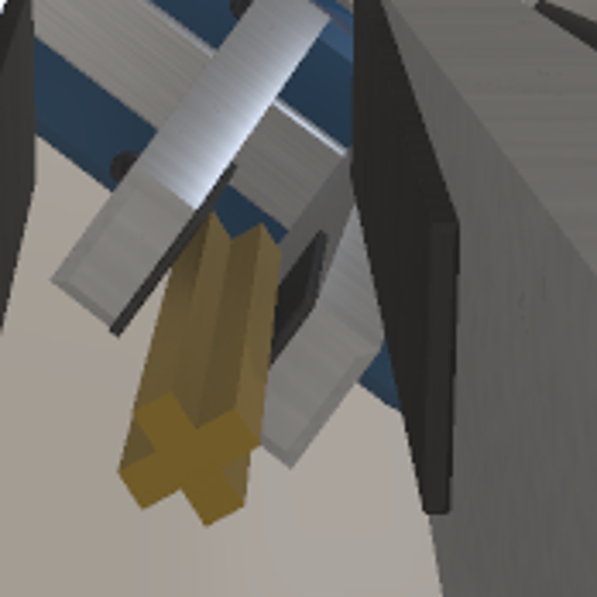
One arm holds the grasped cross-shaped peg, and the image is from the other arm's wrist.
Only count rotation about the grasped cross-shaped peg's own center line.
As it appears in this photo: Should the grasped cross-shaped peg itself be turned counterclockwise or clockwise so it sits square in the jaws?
counterclockwise

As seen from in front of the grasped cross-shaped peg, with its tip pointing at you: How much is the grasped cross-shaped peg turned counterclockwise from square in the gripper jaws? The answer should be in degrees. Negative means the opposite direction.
-23

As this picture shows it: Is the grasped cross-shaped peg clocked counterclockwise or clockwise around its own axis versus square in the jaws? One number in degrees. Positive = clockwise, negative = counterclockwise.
+23
